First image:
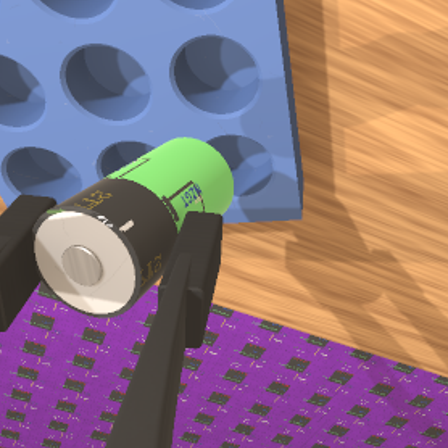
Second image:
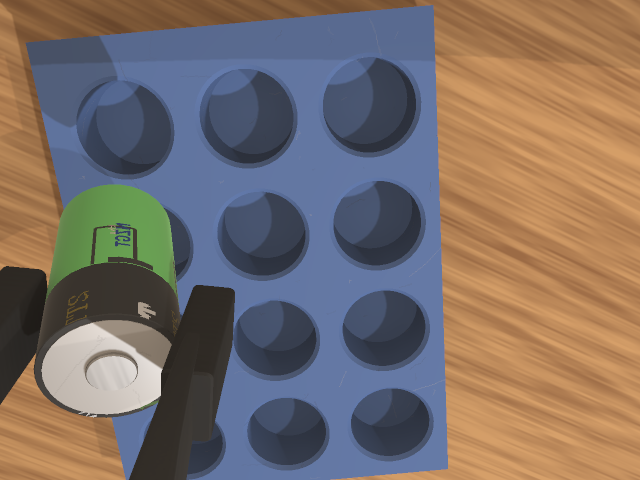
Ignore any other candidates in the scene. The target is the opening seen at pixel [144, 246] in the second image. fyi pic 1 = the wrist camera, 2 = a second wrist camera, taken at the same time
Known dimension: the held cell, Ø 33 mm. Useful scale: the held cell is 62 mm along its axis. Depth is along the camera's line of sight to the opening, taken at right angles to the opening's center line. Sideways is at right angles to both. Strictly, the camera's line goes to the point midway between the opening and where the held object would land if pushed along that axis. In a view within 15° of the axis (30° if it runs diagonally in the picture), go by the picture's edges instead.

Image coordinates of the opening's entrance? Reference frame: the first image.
(216, 79)

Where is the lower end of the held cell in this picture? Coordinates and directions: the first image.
(192, 180)

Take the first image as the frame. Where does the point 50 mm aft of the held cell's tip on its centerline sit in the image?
(109, 244)

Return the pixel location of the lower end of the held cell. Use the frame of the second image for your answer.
(116, 230)

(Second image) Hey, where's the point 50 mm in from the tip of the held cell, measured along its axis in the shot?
(113, 337)

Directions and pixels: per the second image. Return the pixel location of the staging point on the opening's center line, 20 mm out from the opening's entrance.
(130, 264)

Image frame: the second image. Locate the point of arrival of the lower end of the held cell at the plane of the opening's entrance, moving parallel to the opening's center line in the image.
(150, 198)

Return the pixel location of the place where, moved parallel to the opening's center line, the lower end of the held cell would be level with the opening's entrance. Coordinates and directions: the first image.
(211, 119)

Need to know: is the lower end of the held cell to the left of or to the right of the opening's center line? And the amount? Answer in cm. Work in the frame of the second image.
Right, 0.39 cm

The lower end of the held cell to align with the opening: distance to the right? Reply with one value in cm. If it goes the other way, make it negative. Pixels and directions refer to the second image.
-0.39

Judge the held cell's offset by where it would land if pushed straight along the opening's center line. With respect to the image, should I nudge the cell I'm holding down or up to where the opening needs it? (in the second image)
down

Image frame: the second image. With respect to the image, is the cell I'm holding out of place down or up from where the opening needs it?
up

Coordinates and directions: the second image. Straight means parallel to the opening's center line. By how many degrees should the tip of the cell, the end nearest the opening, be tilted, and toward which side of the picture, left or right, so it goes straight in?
14° to the right

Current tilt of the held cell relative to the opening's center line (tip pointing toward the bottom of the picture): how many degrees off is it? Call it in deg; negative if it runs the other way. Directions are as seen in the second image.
-16

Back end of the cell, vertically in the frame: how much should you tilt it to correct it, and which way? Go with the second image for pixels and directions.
16°, up

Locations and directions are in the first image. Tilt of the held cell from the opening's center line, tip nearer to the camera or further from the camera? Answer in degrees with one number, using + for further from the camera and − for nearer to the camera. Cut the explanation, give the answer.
10

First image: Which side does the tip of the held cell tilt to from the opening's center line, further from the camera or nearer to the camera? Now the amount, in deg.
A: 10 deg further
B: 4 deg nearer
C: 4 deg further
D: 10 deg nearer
A
